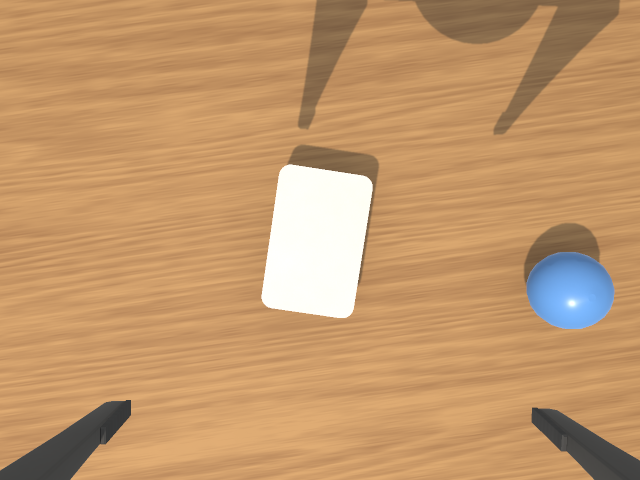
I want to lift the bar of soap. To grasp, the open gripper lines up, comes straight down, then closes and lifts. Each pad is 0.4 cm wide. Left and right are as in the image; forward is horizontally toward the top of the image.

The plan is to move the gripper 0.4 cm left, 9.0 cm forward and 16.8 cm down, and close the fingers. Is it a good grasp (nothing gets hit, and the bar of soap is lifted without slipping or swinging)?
No

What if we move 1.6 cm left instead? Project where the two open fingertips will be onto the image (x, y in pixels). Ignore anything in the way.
(70, 407) and (471, 414)

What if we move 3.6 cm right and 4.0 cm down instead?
(279, 356) and (577, 362)

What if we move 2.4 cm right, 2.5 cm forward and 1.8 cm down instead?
(234, 298) and (583, 306)
